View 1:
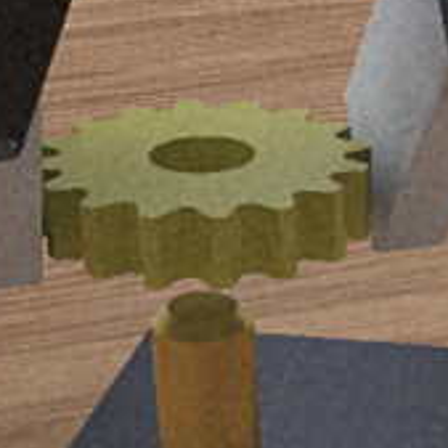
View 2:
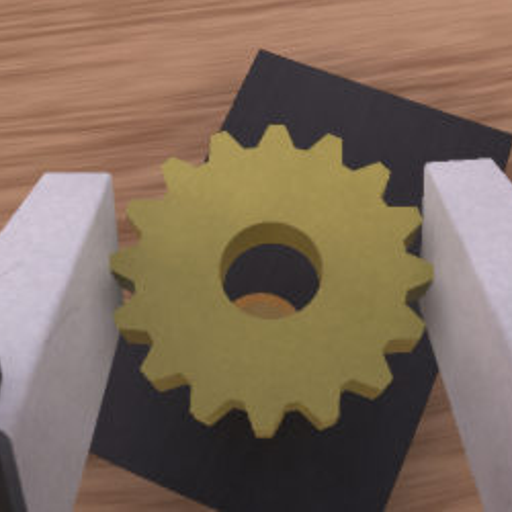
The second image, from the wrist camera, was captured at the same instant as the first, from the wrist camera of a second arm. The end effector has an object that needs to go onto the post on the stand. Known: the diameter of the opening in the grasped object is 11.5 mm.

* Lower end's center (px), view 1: [206, 222]
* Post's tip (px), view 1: [202, 305]
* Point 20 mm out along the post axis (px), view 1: [190, 132]
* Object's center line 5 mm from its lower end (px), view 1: [204, 179]
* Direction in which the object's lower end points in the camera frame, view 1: [-0.03, 0.87, 0.49]
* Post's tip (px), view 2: [260, 331]
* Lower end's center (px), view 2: [271, 288]
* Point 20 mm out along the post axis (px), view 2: [256, 291]
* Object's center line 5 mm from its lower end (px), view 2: [271, 276]
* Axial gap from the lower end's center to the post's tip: 8.3 mm
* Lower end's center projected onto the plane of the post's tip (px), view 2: [271, 304]
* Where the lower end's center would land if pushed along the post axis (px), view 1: [211, 291]
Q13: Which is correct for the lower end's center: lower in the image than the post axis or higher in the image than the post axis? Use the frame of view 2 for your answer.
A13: Higher
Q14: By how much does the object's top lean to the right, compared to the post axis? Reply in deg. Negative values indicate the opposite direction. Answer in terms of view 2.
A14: 0
